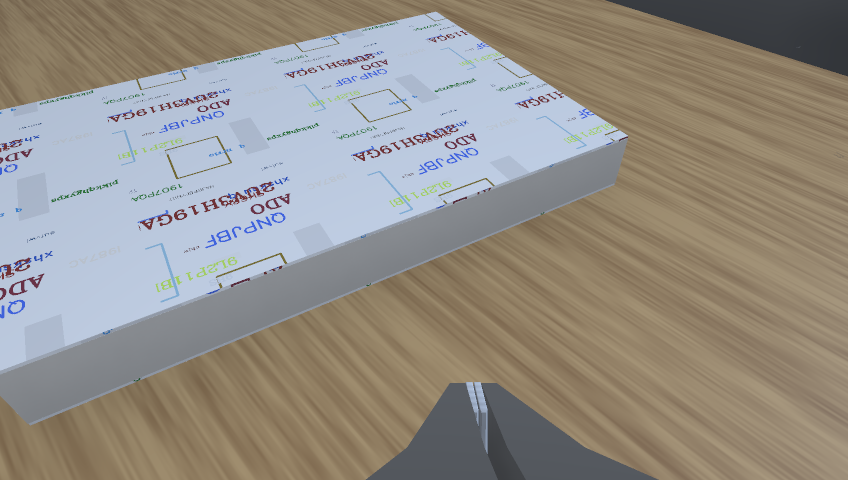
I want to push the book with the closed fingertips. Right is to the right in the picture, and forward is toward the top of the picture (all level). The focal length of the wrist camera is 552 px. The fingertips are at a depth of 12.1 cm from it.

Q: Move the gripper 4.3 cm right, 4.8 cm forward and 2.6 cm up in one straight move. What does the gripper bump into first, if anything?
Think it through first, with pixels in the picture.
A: Path of the gripper's tip: [472, 403] to [637, 177]
Height above the table: 1.1 cm to 3.6 cm
Nothing is in the way.
Answer: Nothing
